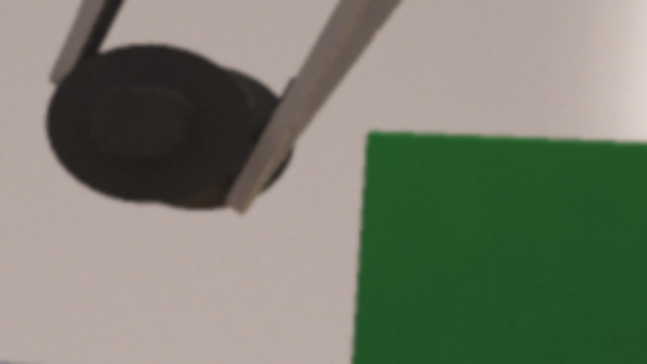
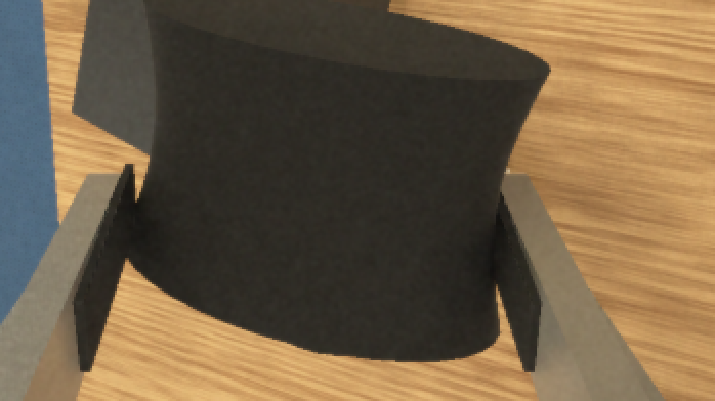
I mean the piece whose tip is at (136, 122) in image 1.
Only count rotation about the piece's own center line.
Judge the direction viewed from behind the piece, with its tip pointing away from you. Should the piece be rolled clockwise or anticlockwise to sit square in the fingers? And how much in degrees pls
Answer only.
anticlockwise, 30 deg
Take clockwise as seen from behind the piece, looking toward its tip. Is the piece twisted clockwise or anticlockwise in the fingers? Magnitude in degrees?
clockwise, 30 deg
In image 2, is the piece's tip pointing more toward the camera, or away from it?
away
